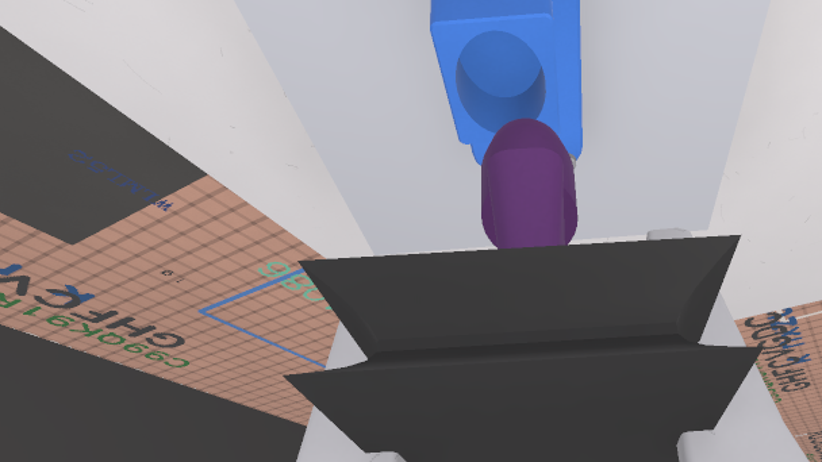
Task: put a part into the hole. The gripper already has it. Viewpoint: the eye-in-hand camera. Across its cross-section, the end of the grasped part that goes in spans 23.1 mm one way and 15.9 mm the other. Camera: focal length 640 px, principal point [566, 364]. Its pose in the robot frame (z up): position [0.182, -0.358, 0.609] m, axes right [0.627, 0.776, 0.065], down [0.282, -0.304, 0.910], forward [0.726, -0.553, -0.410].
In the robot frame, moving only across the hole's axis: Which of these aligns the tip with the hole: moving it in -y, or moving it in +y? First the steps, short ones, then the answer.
Move right ≈ -4.1 mm, along [0.66, 0.75, 0.00]
Move away from the camera ≈ -1.3 mm, along [0.75, -0.66, 0.00]
y: -4.1 × 0.75 + -1.3 × -0.66 = -2.2 mm
Final answer: -y
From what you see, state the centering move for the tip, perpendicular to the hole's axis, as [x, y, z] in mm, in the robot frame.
[-3.6, -2.2, 0.0]
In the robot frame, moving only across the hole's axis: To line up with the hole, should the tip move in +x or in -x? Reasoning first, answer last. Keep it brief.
Move right ≈ -4.1 mm, along [0.66, 0.75, 0.00]
Move away from the camera ≈ -1.3 mm, along [0.75, -0.66, 0.00]
x: -4.1 × 0.66 + -1.3 × 0.75 = -3.7 mm
Final answer: -x
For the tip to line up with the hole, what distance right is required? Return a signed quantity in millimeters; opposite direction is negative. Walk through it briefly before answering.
Tip at [527, 160], hole at [501, 87]
Gap along the axis ≈ 15.9 mm
Pushed straight in, it lands at [523, 92]
Its miss has a component of 22.3 px right
Scale that way ≈ 5.48 px/mm
Offset = 22.3 / 5.48 = 4.1 mm
Final answer: -4.1
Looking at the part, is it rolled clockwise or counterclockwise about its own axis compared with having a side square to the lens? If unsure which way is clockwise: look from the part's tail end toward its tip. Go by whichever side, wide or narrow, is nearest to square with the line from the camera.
counterclockwise
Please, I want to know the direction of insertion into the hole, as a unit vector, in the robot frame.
[0.00, 0.00, -1.00]
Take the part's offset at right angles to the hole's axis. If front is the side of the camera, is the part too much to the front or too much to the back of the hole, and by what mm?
Too much to the back, 1.3 mm.
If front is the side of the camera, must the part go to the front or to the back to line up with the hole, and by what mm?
To the front, 1.3 mm.
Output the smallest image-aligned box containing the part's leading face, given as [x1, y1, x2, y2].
[489, 118, 565, 195]
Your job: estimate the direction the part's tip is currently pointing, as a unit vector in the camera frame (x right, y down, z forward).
[-0.06, -0.91, 0.41]
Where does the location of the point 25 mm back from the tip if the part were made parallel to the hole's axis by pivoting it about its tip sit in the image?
[533, 283]
